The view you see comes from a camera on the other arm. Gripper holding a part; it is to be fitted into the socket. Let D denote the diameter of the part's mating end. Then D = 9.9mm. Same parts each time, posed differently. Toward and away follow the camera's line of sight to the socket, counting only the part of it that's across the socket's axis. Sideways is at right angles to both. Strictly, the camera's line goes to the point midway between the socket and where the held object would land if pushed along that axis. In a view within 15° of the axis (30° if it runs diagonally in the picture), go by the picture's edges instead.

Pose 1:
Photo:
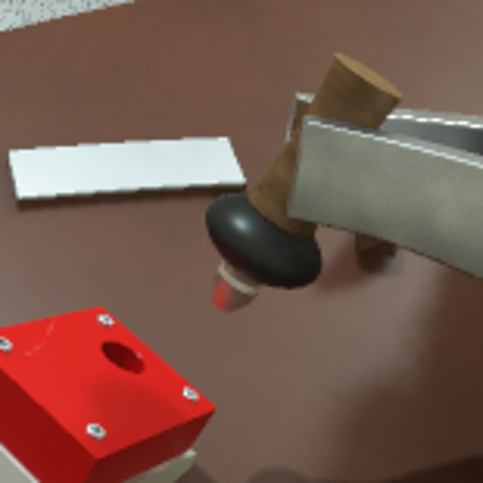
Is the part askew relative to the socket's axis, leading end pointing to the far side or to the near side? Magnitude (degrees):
3° to the far side

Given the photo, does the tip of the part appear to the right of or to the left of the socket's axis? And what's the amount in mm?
12.6 mm right

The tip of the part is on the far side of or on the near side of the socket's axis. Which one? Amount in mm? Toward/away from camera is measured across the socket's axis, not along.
2.5 mm to the near side

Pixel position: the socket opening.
(123,356)

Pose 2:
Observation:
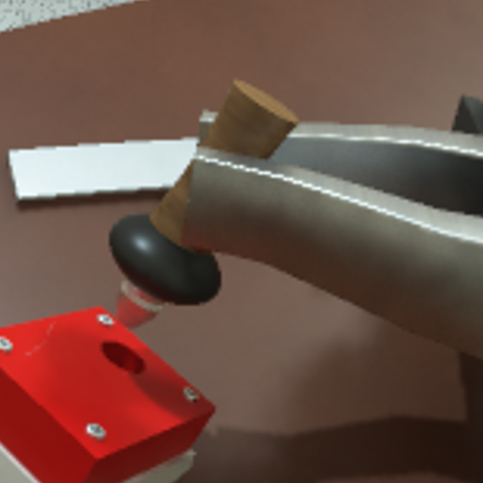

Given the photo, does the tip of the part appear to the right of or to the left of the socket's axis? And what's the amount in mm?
3.7 mm left

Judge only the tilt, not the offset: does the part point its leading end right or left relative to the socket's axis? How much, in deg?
2° left

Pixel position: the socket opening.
(123,356)

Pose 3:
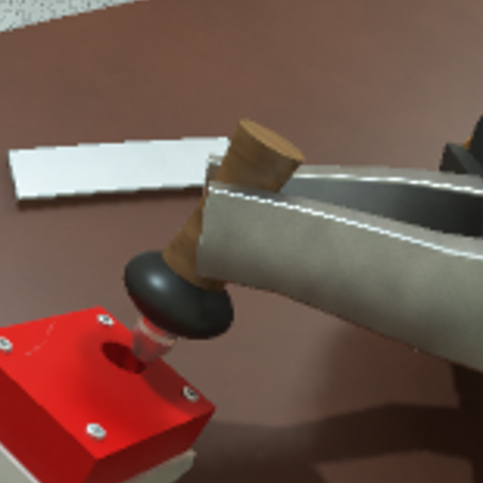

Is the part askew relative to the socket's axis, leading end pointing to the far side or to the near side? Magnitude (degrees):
0°

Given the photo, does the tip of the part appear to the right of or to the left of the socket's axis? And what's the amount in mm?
3.5 mm right

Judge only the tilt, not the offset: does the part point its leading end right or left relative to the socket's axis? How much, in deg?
0°

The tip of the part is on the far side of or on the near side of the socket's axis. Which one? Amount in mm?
3.6 mm to the far side

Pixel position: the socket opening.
(123,356)

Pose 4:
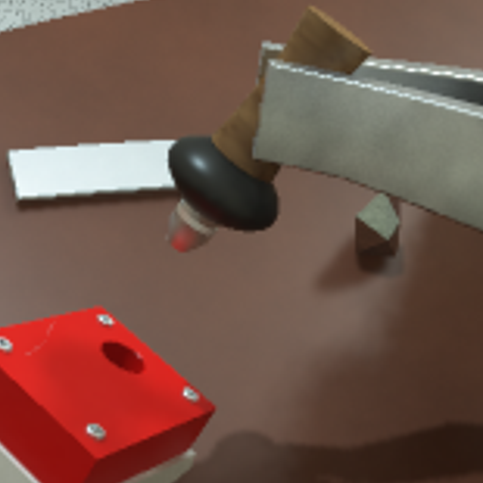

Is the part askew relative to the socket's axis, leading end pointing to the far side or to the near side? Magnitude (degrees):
1° to the far side

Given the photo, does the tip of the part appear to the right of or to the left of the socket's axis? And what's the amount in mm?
2.4 mm left

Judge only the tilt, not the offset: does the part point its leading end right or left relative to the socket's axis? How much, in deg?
6° left

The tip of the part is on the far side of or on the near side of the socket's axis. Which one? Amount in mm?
2.2 mm to the far side

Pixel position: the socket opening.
(123,356)

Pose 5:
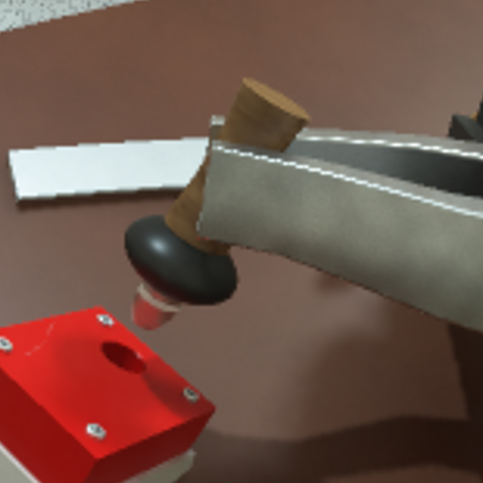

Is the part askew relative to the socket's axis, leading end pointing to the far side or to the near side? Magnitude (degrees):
0°

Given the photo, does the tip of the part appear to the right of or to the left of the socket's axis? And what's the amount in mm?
0.0 mm

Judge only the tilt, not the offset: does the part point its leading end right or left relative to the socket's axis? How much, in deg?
0°

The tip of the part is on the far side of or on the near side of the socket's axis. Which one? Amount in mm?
0.0 mm

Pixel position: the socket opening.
(123,356)

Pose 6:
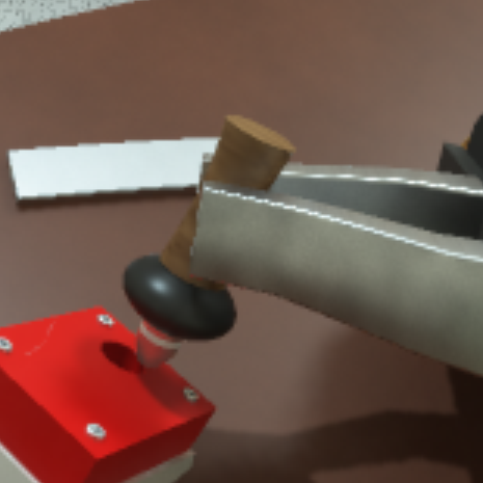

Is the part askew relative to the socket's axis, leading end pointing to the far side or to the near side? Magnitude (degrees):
1° to the near side

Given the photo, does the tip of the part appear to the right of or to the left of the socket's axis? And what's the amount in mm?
5.1 mm right

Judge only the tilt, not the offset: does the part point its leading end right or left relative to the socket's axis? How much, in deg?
4° right

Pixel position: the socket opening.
(123,356)

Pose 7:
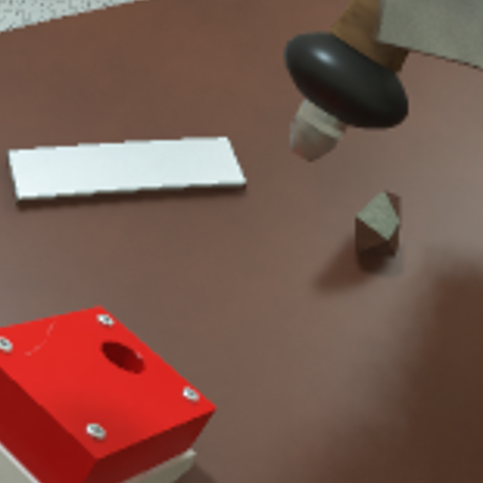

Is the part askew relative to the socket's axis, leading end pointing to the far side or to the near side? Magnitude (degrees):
0°

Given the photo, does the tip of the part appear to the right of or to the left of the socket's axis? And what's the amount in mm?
9.9 mm right

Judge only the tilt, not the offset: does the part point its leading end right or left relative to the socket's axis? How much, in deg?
0°

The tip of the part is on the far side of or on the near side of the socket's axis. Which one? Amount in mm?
5.0 mm to the near side

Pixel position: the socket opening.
(123,356)

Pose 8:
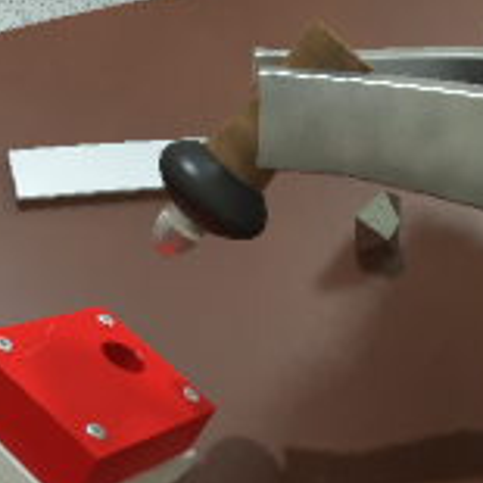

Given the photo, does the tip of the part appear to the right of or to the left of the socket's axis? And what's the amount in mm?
4.9 mm left

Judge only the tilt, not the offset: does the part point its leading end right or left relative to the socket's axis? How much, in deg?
11° left

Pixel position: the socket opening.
(123,356)
